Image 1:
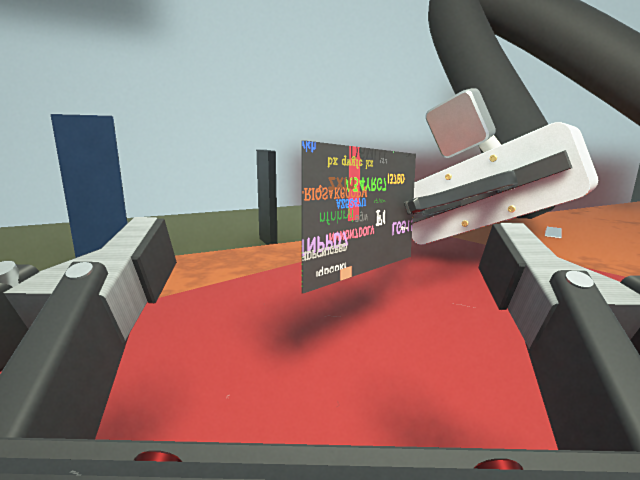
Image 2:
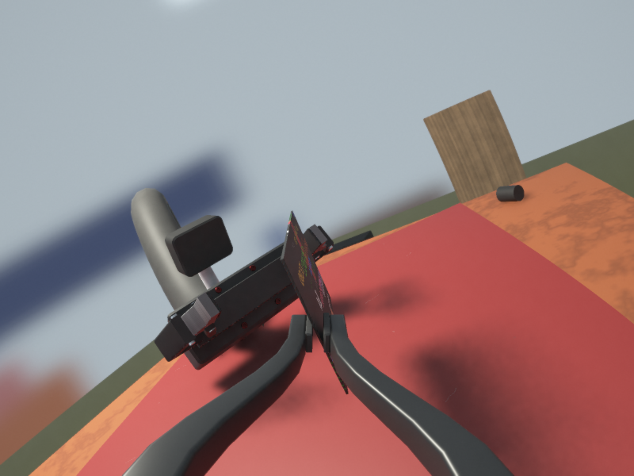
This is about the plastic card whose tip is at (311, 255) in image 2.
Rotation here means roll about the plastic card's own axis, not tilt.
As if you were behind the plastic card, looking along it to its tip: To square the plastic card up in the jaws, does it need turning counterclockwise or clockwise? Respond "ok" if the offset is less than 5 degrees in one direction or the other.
clockwise

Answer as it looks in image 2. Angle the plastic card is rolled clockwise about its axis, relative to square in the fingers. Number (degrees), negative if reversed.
-22.5
